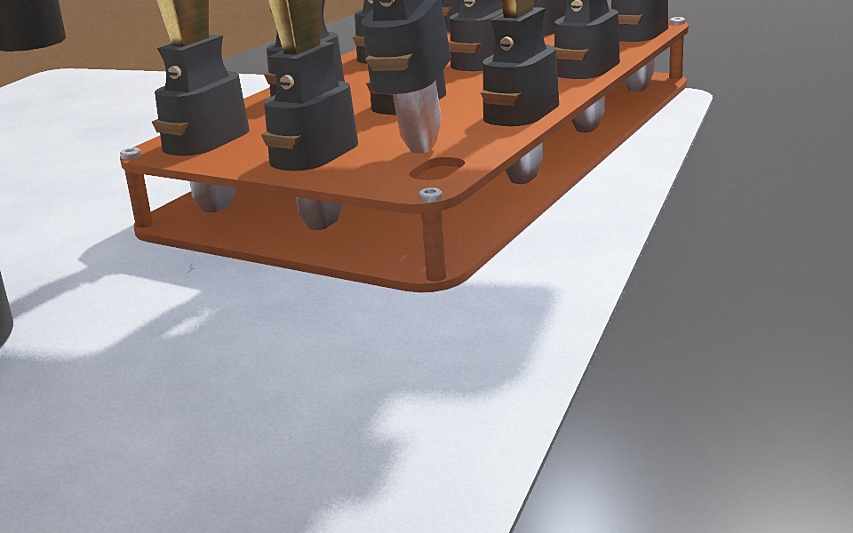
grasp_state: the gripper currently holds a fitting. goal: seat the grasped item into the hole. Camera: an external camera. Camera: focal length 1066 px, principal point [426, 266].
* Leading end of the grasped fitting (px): [424, 145]
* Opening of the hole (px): [437, 168]
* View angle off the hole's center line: 70°
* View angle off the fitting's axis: 66°
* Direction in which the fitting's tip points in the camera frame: [0.15, 0.85, 0.51]
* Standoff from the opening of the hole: 2.1 mm
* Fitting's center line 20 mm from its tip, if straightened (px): [418, 71]
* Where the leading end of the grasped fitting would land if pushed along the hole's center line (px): [424, 152]
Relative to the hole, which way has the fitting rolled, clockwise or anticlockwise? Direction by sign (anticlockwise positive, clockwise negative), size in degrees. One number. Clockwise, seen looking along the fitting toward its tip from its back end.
11
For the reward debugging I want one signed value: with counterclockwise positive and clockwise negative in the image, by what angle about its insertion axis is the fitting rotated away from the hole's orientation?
11°
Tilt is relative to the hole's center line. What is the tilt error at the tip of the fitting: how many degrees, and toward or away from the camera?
6° away from the camera
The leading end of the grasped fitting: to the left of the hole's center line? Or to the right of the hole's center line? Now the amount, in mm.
3.0 mm left
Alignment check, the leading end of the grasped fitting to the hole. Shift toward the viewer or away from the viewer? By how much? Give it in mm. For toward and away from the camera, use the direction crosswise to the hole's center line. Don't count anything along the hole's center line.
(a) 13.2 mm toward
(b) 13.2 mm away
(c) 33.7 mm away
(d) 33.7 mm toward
a
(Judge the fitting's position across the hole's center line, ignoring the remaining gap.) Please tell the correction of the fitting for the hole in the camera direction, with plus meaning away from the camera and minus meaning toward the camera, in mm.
-13.2 mm
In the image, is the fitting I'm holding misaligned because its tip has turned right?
Yes
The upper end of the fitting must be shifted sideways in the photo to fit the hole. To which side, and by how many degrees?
Right, 5°
